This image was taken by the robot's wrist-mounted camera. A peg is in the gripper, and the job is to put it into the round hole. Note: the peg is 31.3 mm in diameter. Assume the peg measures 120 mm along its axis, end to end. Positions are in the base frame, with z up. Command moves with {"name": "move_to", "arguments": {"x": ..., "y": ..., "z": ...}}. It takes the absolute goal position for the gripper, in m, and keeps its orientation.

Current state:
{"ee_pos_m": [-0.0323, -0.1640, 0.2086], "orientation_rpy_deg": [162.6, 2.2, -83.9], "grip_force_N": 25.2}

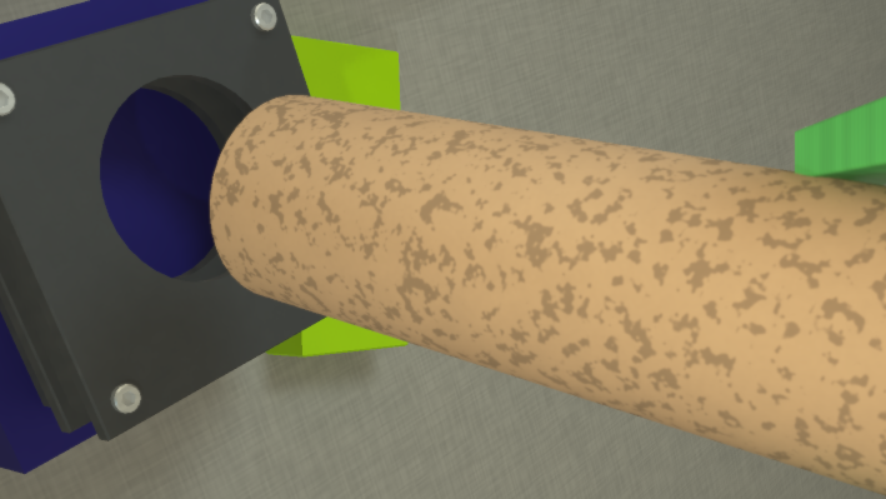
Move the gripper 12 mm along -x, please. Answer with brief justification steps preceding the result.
Now at [-0.0323, -0.1640, 0.2086]
Move by [-0.0120, 0.0000, 0.0000]
x: -0.0323 - 0.0120 = -0.0443
y: -0.1640 + 0.0000 = -0.1640
z: 0.2086 + 0.0000 = 0.2086
Answer: {"name": "move_to", "arguments": {"x": -0.0443, "y": -0.1640, "z": 0.2086}}
